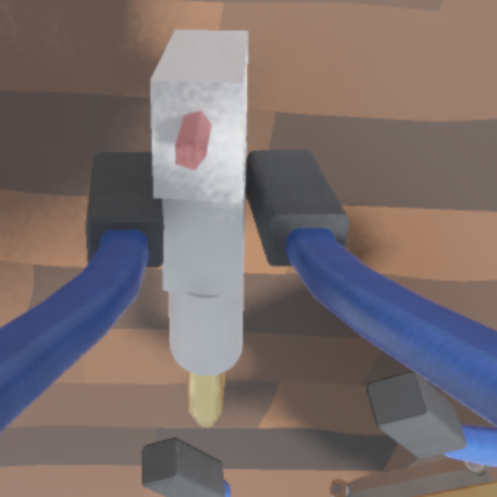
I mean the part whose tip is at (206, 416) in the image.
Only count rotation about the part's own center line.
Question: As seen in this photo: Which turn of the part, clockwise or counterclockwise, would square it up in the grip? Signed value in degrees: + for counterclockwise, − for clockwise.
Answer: 11

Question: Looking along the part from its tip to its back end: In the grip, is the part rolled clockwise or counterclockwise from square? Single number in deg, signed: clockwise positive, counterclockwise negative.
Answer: -11

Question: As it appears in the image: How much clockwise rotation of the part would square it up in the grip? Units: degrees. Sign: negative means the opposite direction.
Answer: -11

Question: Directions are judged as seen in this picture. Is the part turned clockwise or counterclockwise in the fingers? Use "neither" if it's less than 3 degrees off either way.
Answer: clockwise
